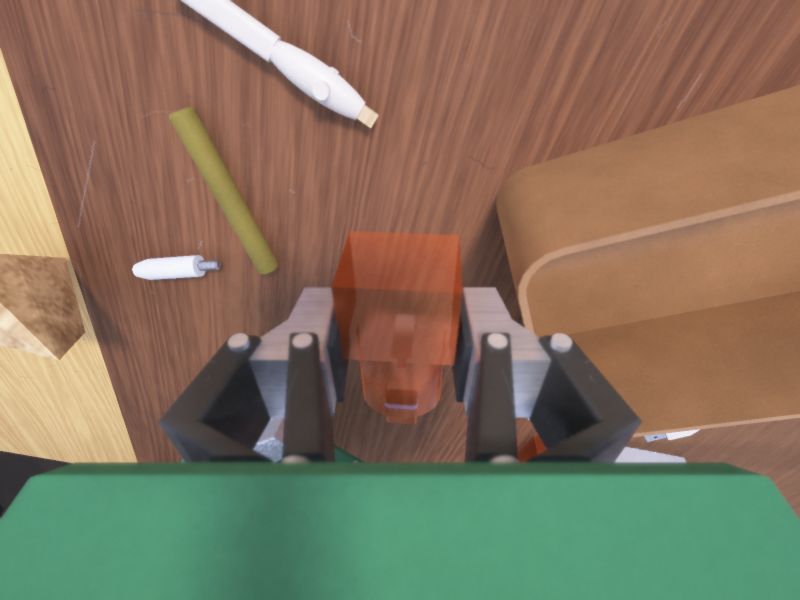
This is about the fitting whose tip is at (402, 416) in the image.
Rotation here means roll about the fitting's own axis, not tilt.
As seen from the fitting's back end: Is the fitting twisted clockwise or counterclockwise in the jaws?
clockwise

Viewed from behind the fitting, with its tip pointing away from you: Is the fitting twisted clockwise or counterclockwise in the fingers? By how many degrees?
clockwise, 5 deg
